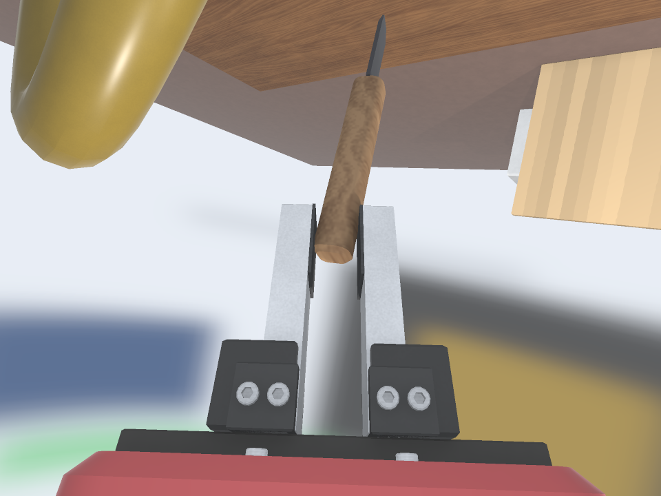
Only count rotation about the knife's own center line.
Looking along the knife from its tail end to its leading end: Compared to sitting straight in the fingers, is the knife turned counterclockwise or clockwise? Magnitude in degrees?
Counterclockwise, 15 deg

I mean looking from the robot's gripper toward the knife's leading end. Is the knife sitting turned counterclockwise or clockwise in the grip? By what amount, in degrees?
Counterclockwise, 15 deg

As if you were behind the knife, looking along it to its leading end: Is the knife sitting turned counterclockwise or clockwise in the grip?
Counterclockwise
